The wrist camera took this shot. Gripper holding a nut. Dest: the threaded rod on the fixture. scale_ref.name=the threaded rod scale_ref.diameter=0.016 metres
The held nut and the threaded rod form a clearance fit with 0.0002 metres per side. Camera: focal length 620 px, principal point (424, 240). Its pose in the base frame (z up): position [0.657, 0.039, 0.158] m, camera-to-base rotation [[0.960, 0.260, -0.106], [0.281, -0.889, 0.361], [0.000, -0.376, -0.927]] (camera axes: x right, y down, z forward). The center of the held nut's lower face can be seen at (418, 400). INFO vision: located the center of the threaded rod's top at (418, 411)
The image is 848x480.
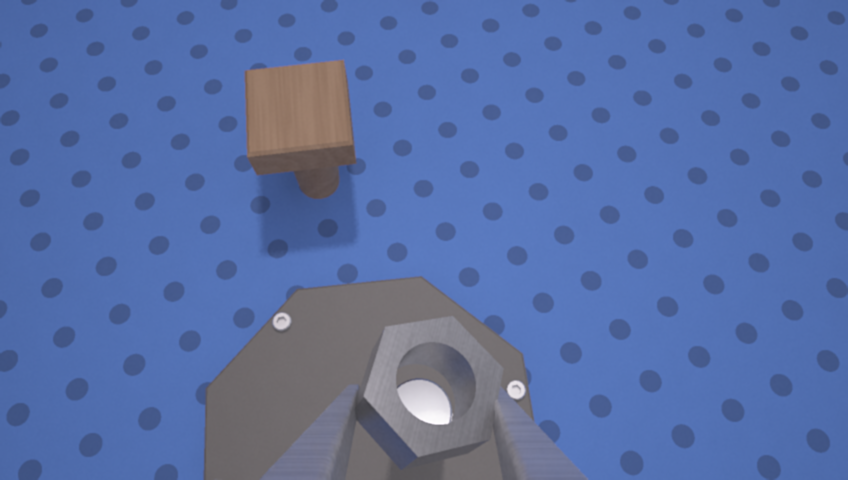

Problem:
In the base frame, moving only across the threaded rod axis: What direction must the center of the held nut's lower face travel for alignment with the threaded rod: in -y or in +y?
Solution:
-y
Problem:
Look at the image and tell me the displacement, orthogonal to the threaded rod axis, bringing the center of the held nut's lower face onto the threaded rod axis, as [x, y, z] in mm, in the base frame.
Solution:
[0.2, -0.7, 0.0]
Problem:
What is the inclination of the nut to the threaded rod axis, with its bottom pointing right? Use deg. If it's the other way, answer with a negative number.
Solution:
-15.4
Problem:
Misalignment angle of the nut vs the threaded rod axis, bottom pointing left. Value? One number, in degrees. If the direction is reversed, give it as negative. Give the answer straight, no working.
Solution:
15.4
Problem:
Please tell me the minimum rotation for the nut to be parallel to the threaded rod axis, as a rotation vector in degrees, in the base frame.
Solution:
[12, -12, 0]
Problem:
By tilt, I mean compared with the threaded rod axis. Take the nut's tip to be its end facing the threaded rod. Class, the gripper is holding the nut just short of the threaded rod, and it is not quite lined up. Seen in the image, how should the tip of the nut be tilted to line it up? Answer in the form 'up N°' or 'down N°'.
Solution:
up 8.3°
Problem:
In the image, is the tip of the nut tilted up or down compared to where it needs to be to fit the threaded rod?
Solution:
down
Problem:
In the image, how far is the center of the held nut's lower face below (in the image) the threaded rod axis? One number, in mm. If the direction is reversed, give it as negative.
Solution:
-0.8
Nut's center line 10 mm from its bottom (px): (431, 387)
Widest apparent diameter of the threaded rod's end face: 64 px
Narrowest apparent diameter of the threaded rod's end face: 62 px
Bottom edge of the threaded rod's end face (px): (418, 444)
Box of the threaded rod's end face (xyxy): [387, 380, 449, 444]
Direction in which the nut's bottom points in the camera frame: [-0.27, 0.49, 0.83]
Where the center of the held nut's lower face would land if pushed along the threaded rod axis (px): (419, 408)
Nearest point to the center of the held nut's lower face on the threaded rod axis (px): (418, 404)
